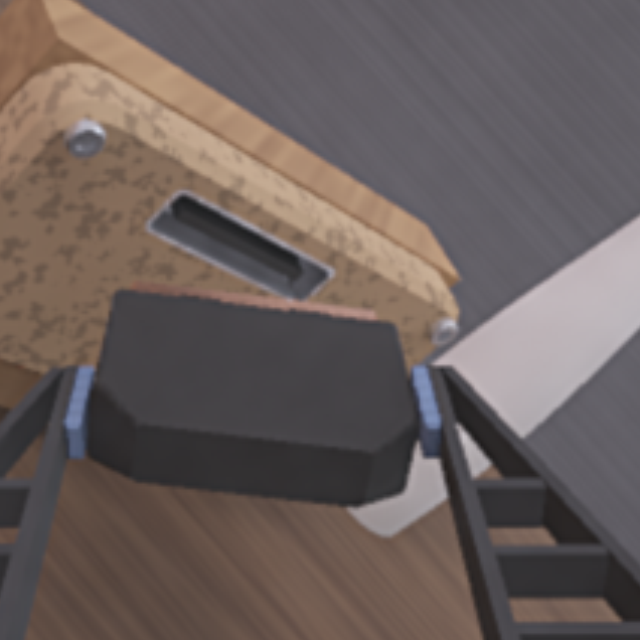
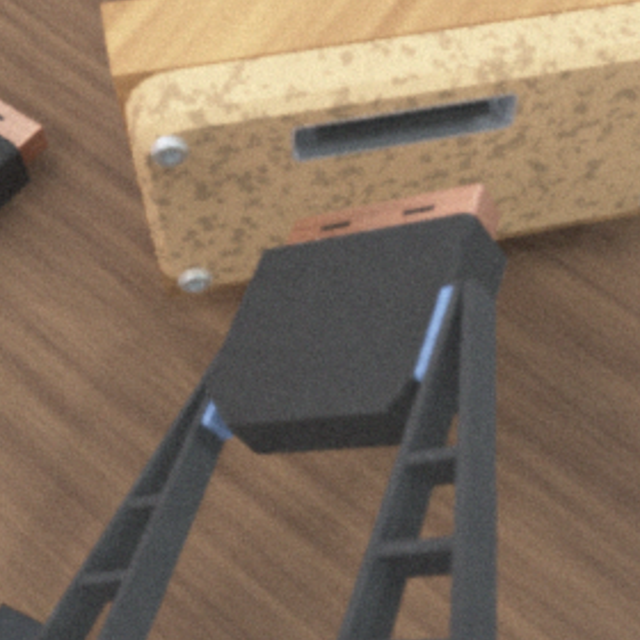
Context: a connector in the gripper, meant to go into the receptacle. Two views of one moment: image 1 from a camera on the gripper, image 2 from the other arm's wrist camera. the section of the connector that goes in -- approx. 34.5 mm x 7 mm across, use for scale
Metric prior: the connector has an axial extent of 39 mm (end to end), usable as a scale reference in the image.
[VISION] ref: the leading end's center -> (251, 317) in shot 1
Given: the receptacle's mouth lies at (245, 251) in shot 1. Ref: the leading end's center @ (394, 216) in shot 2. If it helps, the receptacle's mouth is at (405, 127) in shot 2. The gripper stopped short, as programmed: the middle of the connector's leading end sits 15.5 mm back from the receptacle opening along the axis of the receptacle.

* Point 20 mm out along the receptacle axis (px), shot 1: (292, 346)
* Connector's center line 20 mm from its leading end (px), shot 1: (251, 386)
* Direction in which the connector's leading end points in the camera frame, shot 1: [0.01, -0.44, 0.90]
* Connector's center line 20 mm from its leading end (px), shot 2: (356, 322)
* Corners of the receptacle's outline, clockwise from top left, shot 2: (293, 129), (515, 94), (510, 125), (295, 160)
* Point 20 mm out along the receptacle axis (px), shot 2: (437, 230)
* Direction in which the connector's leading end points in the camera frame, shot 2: [0.25, -0.80, 0.55]
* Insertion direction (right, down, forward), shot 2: [-0.25, -0.84, 0.48]
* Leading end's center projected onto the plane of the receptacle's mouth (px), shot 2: (371, 137)
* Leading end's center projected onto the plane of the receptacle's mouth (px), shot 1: (216, 243)

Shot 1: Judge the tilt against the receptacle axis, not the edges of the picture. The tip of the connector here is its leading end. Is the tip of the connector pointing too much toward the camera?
No

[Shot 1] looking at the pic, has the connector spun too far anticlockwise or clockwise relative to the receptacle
anticlockwise

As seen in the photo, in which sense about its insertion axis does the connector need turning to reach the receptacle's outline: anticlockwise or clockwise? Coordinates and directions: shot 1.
clockwise

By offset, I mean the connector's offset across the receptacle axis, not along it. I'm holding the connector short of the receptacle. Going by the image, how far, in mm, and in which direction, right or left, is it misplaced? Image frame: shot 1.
3.3 mm, left

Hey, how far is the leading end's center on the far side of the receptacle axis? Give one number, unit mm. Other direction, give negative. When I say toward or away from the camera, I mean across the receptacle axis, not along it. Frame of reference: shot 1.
-4.4

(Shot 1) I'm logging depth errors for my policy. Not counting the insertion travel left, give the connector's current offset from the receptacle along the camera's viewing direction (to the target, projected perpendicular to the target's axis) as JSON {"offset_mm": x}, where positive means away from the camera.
{"offset_mm": -4.4}

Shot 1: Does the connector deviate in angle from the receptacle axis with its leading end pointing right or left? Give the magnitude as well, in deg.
10 deg right

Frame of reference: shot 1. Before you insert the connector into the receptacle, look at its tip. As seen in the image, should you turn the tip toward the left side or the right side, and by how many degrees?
The left side, 10 degrees

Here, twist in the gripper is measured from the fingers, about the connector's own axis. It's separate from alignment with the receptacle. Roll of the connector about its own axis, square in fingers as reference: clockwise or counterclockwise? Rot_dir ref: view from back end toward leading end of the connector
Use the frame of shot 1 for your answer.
Clockwise

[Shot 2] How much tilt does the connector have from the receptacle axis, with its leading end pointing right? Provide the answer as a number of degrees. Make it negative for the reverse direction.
28

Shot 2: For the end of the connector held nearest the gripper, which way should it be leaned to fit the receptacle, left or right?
right
